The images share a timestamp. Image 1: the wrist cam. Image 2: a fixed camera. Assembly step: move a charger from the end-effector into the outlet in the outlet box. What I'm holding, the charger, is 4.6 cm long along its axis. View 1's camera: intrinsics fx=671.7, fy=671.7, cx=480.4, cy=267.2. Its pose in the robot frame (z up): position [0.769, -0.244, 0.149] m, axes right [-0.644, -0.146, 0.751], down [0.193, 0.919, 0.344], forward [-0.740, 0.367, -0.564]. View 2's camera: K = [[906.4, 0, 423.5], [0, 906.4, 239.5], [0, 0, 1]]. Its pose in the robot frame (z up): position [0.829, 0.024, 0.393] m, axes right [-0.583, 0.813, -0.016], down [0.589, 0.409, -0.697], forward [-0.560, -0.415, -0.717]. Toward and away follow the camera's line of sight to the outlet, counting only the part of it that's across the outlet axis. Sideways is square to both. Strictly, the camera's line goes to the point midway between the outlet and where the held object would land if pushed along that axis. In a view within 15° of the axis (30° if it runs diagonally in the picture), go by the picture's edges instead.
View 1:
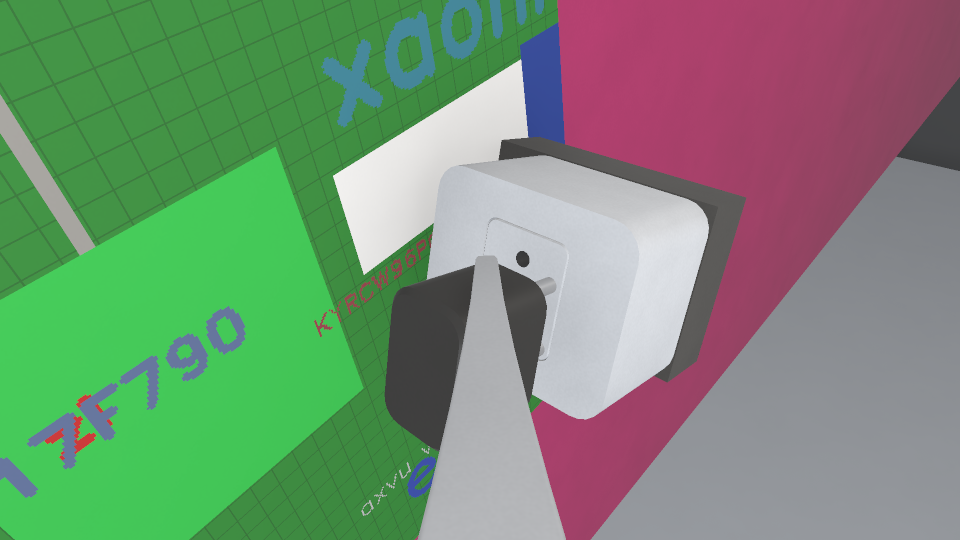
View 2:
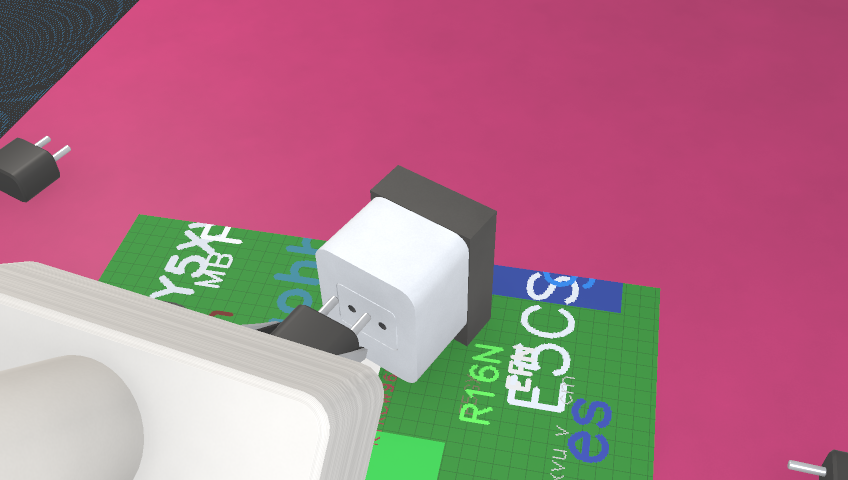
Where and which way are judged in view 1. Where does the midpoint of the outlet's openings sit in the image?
[517, 289]
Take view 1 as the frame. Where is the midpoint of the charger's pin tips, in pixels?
[544, 316]
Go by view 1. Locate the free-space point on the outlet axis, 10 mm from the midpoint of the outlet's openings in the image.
[495, 296]
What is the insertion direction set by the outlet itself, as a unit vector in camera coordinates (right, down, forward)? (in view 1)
[0.64, -0.19, 0.74]
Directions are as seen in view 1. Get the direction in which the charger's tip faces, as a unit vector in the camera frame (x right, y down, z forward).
[0.67, -0.21, 0.71]
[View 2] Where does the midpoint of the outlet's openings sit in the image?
[367, 317]
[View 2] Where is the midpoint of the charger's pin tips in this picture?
[351, 307]
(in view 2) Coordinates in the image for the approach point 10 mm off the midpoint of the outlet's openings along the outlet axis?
[354, 330]
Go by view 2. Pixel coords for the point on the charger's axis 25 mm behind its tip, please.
[319, 343]
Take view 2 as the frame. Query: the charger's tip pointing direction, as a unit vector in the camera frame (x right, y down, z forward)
[0.56, -0.62, 0.56]
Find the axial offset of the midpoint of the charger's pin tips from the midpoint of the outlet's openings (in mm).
9.2 mm
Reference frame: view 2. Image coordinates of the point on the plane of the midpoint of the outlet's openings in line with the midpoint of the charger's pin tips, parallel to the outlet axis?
[363, 294]
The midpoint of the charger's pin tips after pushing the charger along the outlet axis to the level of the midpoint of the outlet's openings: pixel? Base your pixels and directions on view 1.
[563, 308]
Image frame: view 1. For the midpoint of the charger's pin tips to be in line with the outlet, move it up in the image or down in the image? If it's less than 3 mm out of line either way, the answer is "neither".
up
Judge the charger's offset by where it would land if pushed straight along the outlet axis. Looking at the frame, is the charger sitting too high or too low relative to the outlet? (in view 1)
Too low
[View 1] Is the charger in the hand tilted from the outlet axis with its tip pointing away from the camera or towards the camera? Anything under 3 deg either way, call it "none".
none
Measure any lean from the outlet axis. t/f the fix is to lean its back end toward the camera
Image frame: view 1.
true
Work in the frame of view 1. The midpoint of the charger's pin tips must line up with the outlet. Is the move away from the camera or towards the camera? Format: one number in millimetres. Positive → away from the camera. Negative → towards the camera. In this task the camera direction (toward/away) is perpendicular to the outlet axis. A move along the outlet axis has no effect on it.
13.1
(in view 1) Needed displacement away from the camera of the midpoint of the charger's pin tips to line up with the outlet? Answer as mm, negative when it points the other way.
13.1
